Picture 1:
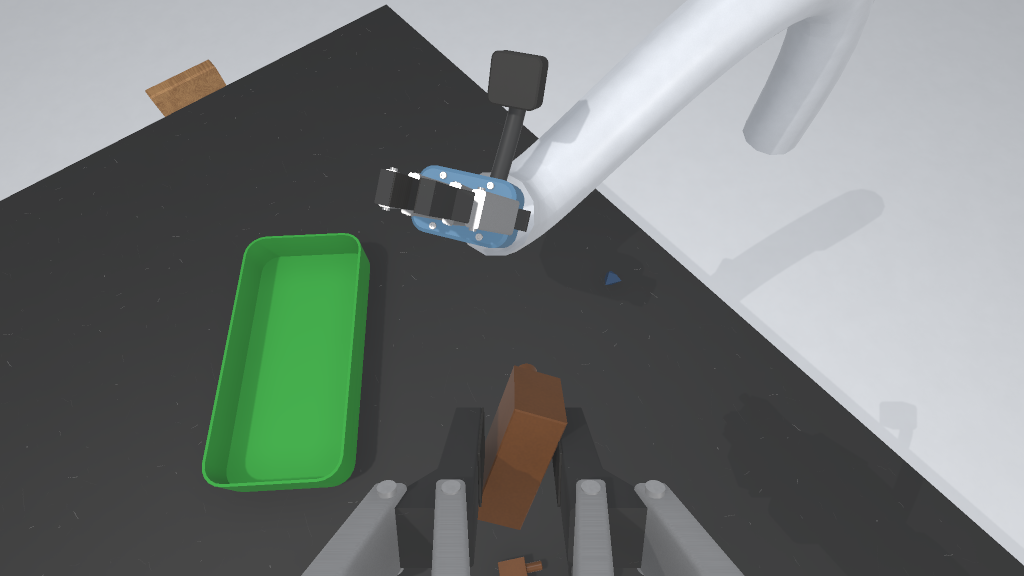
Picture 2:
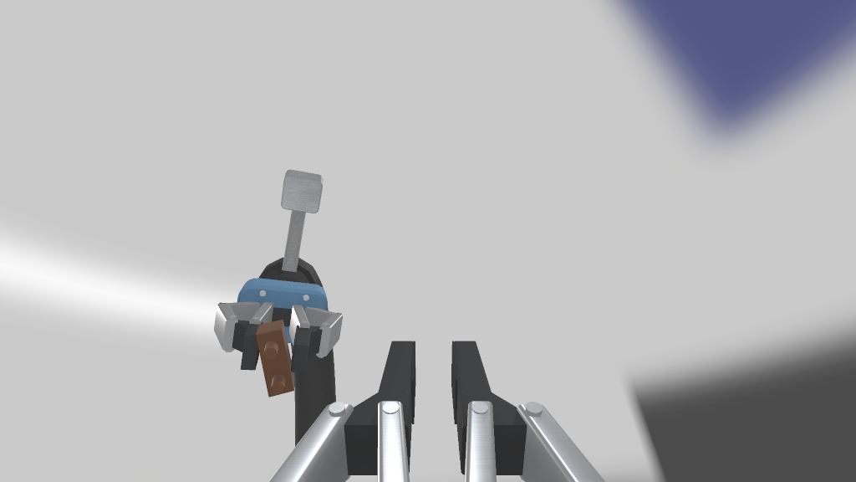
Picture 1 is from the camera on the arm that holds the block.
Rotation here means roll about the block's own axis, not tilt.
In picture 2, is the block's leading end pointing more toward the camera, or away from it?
Toward
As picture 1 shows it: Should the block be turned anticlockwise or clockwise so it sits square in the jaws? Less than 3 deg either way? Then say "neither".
Anticlockwise
